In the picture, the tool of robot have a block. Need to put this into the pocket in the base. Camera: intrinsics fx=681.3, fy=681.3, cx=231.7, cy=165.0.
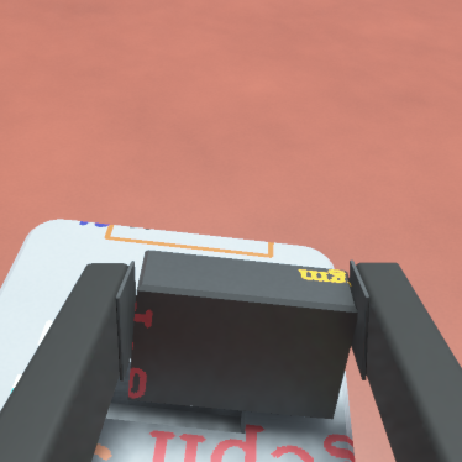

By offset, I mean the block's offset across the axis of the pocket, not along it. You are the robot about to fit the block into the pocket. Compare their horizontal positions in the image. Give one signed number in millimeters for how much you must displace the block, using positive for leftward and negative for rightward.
+15.4 mm

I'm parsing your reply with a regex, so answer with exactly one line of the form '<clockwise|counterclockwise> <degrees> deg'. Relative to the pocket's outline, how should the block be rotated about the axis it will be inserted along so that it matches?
clockwise 3 deg

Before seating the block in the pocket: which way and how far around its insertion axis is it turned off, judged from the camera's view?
counterclockwise 3°

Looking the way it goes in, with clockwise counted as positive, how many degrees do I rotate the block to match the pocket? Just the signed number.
+3

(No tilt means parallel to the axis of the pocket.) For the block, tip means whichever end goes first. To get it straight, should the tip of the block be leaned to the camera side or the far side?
Lean it 8° to the far side.
